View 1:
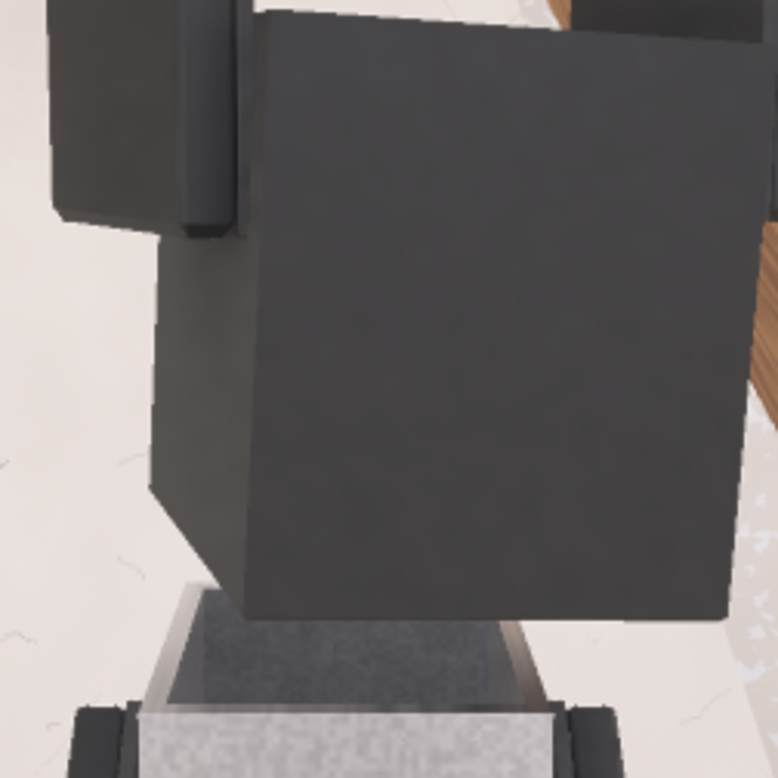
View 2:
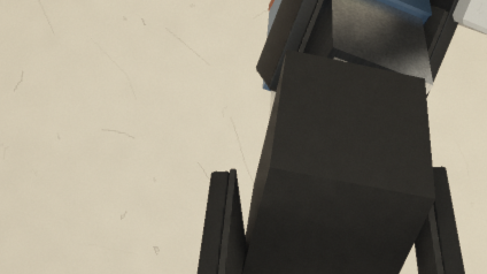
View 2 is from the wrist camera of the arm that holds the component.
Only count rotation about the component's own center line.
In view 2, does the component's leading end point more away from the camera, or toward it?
Away
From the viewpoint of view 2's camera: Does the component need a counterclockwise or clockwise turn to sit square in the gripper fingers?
Counterclockwise
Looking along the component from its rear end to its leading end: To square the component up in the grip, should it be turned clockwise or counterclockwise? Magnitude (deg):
Counterclockwise, 14°
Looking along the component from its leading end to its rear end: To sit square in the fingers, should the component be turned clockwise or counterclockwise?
Clockwise
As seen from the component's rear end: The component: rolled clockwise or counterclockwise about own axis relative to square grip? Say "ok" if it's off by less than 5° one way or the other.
Clockwise
